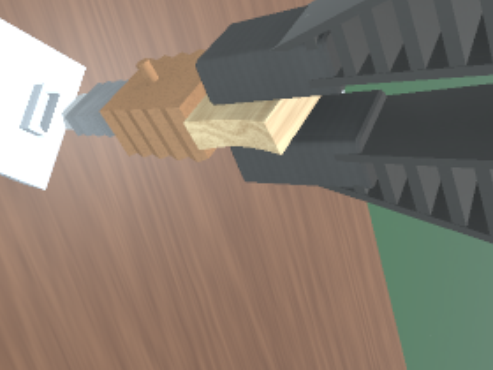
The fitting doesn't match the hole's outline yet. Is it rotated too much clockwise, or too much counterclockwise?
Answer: It's rotated too much clockwise.
